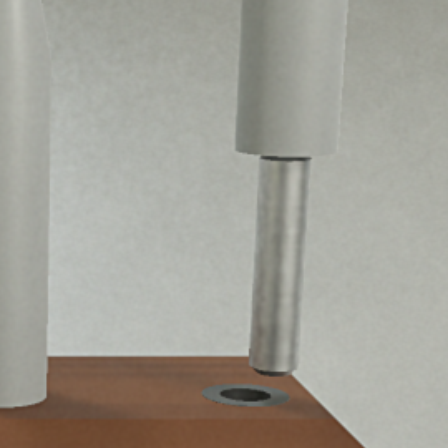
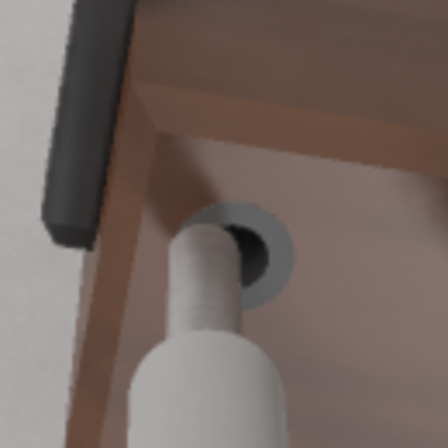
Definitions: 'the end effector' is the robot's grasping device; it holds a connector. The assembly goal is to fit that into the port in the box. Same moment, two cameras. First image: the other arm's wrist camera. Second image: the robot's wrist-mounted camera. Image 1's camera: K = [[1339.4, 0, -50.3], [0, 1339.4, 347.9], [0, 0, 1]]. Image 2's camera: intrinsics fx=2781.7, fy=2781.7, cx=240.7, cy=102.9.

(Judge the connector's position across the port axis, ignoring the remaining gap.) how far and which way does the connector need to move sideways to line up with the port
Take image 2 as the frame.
1.7 mm right
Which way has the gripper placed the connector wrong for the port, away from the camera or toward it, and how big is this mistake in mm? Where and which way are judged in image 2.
Toward the camera, 1.5 mm.
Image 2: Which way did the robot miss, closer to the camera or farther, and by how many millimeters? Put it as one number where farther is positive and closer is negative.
-1.5 mm
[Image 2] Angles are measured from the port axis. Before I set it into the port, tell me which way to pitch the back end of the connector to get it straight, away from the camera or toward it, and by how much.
Away from the camera by 2°
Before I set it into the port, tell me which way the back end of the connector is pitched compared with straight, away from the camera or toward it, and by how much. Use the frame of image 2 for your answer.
Toward the camera by 2°
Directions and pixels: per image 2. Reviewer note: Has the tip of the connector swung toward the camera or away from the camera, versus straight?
The tip has swung 2° away from the camera.
